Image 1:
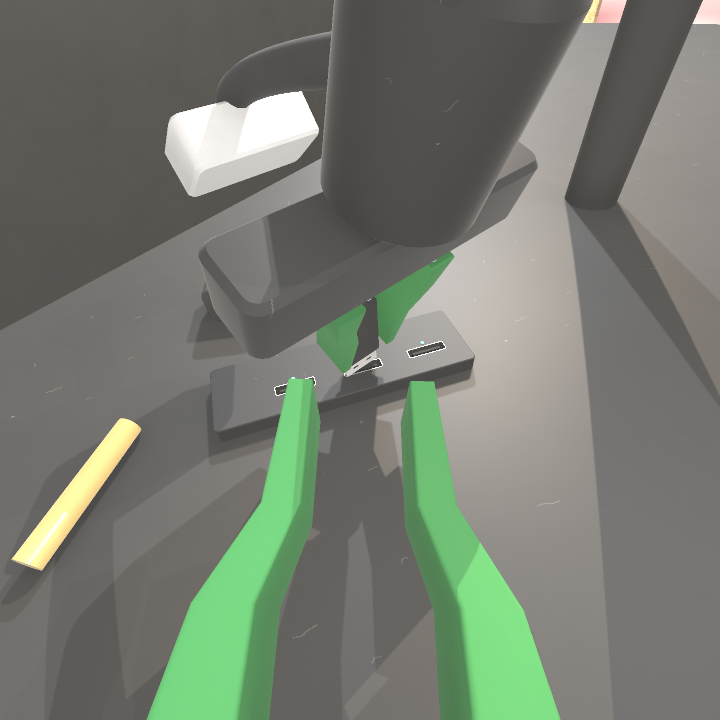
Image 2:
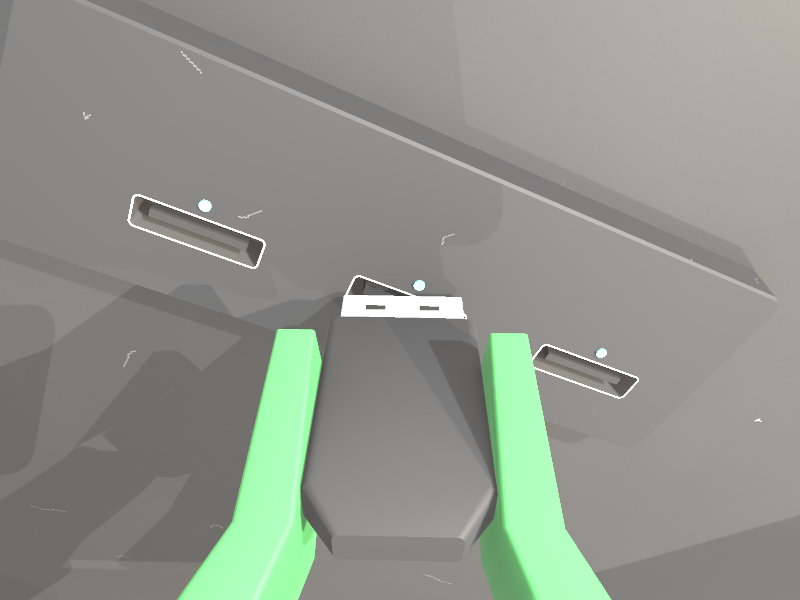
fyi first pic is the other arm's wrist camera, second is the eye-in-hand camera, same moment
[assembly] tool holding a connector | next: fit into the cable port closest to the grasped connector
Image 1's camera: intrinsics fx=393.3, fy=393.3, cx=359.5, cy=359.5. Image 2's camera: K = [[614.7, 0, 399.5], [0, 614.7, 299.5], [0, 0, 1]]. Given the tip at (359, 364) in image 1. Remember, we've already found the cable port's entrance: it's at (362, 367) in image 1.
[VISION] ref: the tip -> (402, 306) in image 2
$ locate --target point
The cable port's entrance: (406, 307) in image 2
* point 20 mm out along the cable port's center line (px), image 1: (360, 341)
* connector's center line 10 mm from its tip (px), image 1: (358, 352)
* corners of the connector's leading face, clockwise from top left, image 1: (342, 372), (370, 352), (376, 357), (348, 377)
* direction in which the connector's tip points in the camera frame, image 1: [0.07, 0.68, 0.73]
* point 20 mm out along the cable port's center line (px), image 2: (405, 385)
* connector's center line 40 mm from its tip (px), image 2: (398, 497)
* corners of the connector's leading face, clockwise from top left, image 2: (343, 293), (462, 296), (460, 318), (344, 316)
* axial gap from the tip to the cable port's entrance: 1.5 mm
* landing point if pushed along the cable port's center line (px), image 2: (402, 301)
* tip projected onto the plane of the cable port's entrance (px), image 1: (360, 366)
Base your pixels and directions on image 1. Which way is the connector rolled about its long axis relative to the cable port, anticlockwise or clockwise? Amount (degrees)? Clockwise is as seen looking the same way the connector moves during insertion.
anticlockwise, 23°
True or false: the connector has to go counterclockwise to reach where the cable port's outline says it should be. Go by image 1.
False.
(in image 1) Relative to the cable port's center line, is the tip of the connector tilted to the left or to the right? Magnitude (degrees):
0°
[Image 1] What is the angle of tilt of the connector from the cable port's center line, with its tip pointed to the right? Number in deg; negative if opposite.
0
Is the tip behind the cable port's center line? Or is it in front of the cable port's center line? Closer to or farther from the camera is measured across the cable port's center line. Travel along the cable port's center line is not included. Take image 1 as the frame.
behind
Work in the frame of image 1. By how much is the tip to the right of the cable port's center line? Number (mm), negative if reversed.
-1.4
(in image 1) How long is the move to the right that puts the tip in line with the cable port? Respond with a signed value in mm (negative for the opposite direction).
1.4
